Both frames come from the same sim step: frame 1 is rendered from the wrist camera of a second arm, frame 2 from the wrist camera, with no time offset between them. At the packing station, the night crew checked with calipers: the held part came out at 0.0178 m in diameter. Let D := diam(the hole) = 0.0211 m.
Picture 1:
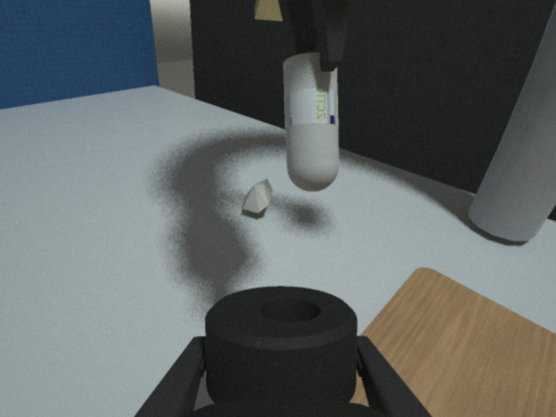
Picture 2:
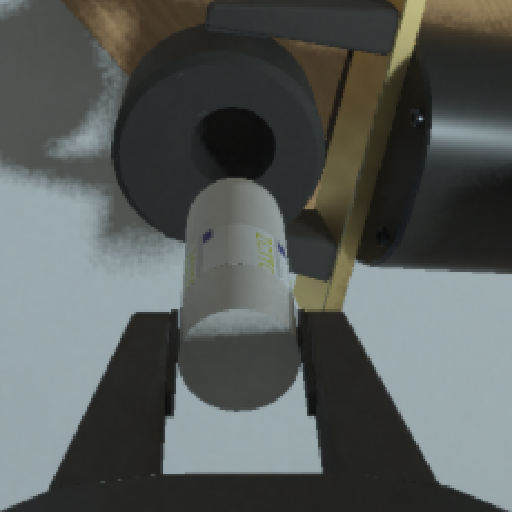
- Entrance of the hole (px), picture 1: (290, 309)
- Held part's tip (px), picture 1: (313, 191)
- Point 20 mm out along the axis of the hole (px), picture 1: (290, 252)
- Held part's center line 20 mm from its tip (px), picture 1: (311, 132)
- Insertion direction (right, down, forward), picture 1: [0.00, 1.00, 0.07]
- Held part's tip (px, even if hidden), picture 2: (234, 202)
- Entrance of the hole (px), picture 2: (232, 147)
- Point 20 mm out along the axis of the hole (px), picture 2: (234, 187)
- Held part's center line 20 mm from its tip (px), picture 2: (236, 264)
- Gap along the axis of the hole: 41 mm
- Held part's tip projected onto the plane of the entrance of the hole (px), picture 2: (231, 116)
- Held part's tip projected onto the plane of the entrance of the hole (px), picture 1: (312, 307)
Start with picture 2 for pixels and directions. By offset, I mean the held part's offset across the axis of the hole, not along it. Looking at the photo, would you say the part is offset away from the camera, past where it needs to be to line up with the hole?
No
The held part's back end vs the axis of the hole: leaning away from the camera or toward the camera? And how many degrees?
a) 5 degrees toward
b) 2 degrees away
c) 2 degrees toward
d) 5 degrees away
b
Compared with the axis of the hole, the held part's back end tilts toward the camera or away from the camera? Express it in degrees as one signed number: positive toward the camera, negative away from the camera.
-2
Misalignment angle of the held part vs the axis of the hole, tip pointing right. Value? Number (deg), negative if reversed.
0
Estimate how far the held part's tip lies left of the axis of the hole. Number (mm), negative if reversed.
0
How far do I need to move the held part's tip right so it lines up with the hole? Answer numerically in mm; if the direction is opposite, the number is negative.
0
